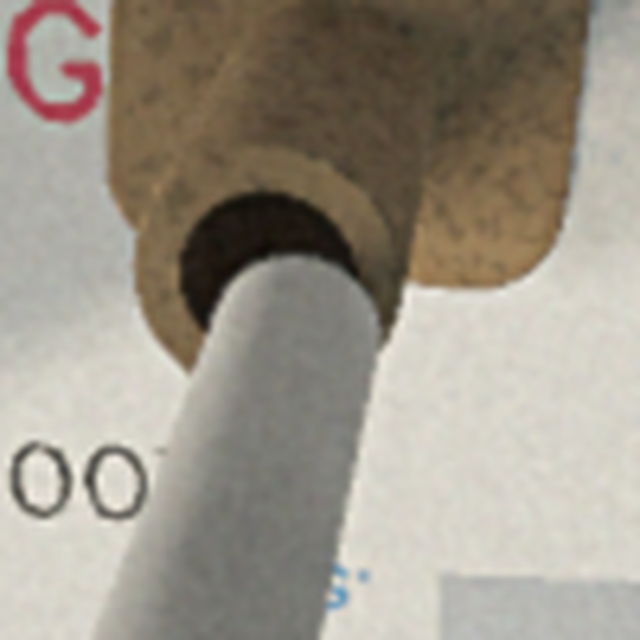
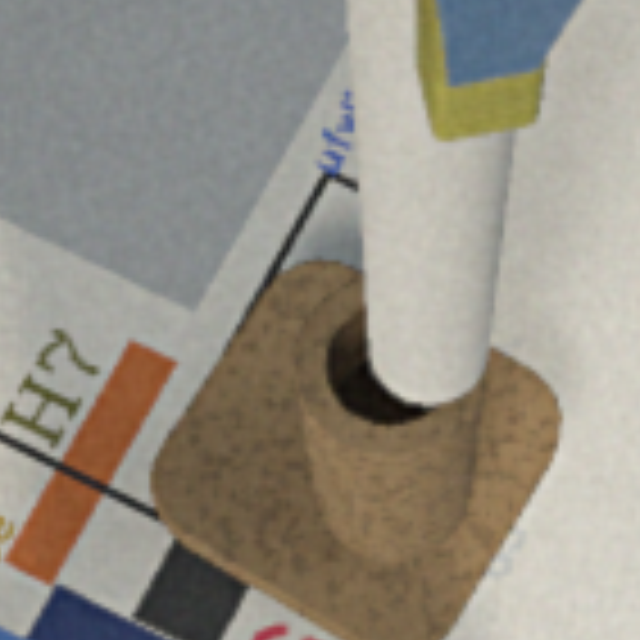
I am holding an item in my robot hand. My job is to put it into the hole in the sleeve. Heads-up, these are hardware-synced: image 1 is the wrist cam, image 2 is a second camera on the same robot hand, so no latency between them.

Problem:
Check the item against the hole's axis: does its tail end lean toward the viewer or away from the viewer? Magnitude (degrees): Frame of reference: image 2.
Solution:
0.0 degrees
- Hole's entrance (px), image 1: [268, 278]
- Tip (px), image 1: [297, 337]
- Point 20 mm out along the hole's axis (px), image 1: [241, 356]
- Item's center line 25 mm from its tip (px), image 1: [266, 445]
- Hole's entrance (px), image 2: [389, 364]
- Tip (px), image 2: [429, 346]
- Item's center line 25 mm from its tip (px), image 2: [431, 268]
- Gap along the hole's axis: 4.0 mm
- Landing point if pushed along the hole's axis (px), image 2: [428, 357]
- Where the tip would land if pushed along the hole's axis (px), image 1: [302, 321]
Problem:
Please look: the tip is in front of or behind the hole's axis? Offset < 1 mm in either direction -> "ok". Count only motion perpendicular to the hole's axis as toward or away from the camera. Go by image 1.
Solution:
Behind
